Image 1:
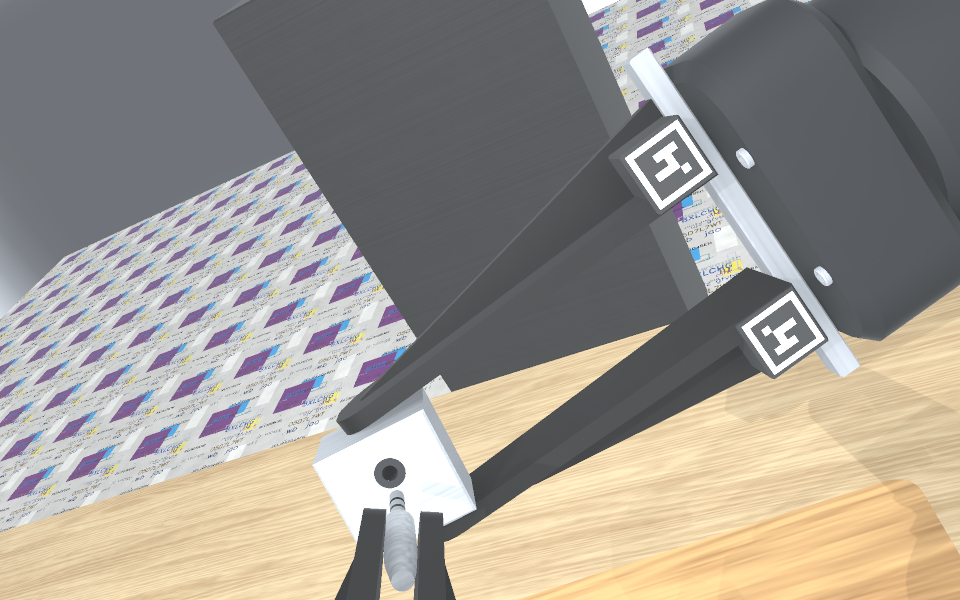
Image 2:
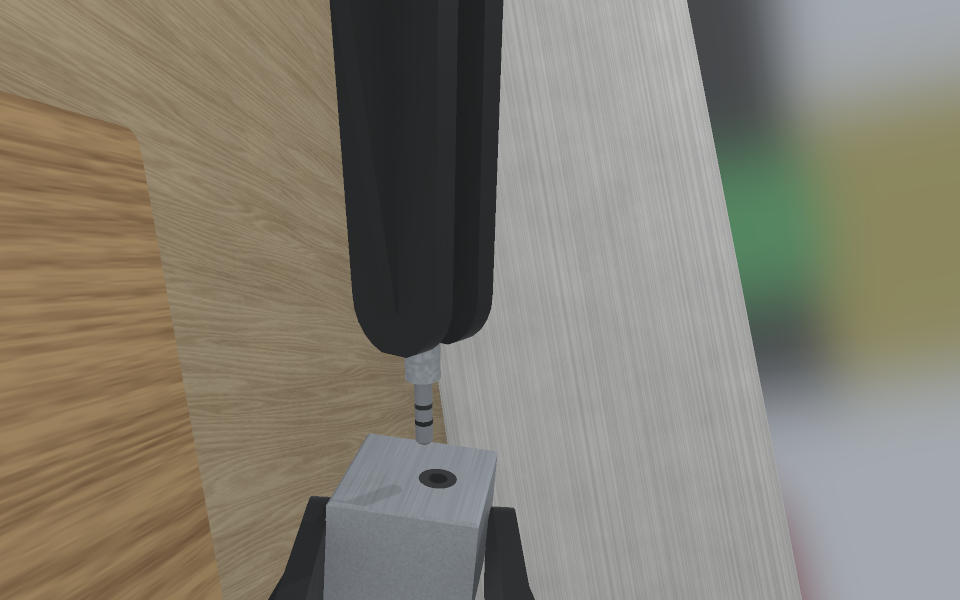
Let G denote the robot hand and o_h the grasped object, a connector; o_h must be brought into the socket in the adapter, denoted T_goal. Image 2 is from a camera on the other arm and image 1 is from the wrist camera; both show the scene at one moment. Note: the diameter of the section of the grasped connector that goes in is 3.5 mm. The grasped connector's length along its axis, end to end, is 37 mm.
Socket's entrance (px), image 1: (389,473)
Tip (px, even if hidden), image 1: (396,495)
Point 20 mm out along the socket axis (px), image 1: (387,505)
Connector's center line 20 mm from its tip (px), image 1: (399,537)
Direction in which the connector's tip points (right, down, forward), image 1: [-0.13, -0.22, 0.97]
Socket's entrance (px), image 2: (437,478)
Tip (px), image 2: (424,441)
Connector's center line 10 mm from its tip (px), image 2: (423,396)
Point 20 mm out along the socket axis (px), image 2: (444,388)
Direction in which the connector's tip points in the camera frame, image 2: [0.00, 0.95, 0.31]
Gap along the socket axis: 8.0 mm
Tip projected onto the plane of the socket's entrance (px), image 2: (421,477)
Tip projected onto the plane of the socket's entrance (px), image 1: (397,483)

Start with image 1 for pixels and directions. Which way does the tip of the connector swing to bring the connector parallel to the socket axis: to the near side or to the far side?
Far side

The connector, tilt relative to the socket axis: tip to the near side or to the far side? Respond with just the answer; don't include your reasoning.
Near side

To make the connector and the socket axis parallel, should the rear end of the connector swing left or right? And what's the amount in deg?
3.2° left

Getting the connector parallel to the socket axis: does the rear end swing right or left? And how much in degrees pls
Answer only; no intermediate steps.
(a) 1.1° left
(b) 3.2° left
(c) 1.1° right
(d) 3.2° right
b

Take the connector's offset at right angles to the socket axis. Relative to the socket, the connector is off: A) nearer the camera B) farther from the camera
B

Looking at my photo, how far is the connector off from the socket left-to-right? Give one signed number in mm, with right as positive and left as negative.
+2.0 mm
